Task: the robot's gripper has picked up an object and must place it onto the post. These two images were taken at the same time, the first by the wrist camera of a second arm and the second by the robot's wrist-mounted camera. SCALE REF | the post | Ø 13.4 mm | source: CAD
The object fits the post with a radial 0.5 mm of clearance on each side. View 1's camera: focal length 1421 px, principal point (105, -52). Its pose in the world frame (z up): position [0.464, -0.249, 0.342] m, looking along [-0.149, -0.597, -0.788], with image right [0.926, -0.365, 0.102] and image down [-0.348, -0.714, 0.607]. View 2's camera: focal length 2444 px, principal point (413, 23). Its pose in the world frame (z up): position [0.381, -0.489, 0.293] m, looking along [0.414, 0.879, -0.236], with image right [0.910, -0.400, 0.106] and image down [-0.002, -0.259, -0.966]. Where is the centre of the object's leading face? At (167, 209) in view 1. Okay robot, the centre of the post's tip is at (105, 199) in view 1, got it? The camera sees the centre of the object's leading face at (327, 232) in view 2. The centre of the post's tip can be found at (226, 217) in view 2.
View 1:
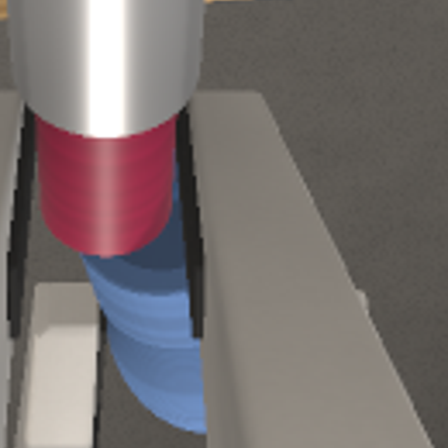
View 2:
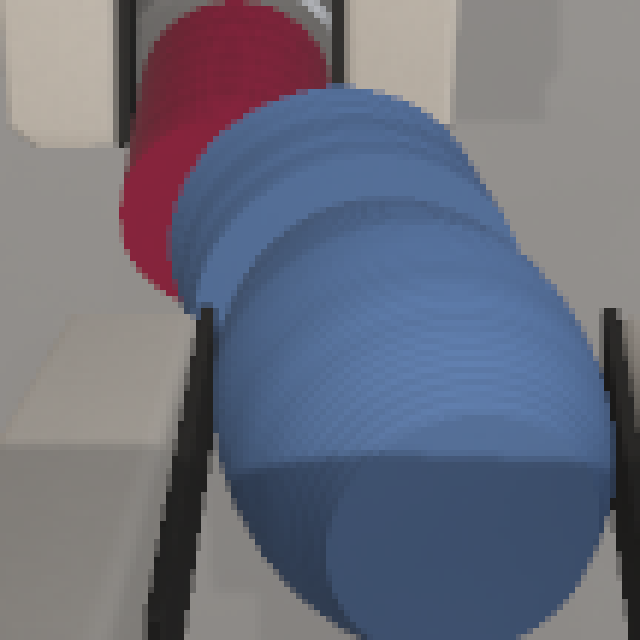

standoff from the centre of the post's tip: 2 mm
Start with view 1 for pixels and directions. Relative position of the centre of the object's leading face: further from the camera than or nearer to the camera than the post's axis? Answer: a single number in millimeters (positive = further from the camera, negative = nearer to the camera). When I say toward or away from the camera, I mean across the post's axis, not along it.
0
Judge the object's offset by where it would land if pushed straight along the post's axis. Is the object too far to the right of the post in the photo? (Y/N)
Y
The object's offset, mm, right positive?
6 mm
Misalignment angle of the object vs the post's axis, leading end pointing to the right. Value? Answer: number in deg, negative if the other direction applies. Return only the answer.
-11
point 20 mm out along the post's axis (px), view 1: (105, 304)
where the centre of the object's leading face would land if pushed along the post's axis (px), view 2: (327, 219)
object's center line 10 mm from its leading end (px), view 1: (182, 262)
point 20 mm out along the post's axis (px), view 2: (214, 375)
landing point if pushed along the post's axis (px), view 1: (168, 197)
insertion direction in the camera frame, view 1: [0.00, -0.71, -0.70]
